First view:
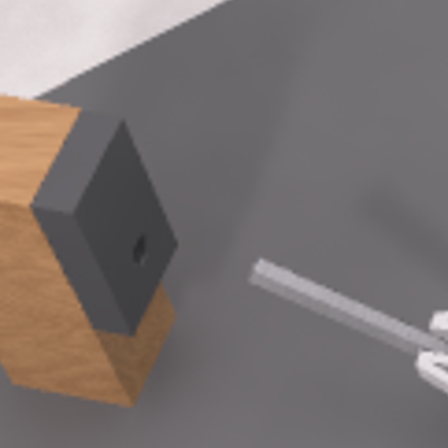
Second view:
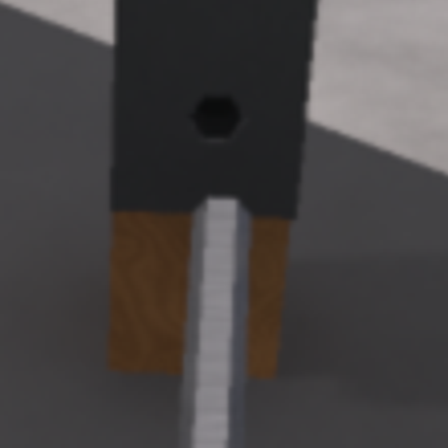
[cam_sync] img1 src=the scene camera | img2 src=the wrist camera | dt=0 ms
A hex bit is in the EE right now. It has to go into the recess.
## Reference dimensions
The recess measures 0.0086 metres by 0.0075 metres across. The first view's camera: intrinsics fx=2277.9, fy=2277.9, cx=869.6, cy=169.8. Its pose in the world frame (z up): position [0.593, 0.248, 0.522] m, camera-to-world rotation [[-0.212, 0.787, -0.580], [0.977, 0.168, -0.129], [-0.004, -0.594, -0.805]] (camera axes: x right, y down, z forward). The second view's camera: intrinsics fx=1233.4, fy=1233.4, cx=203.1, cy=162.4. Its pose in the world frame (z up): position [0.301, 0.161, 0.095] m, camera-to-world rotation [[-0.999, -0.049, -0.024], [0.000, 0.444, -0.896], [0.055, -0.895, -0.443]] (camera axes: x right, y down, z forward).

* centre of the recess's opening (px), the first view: x=141, y=250
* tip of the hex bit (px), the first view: x=252, y=268
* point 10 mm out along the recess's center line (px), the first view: x=175, y=256
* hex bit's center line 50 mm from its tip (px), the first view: x=423, y=344
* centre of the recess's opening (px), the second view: x=216, y=119
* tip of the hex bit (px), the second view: x=222, y=210
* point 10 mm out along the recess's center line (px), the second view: x=217, y=145
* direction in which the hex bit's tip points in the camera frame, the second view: [0.05, -0.79, 0.62]
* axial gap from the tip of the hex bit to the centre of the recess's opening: 32.0 mm
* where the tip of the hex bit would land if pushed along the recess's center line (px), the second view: x=219, y=116
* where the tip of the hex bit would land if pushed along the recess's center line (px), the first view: x=141, y=248
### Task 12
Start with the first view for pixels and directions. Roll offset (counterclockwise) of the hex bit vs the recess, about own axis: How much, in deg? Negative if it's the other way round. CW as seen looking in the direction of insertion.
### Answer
3.1
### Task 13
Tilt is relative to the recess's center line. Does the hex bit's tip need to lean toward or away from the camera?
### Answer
It needs to lean away from the camera.
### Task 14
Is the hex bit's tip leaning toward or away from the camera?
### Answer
It's leaning toward the camera.
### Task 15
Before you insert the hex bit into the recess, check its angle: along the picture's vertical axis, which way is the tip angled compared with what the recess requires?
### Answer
Up
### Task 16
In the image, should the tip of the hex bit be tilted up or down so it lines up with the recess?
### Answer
down
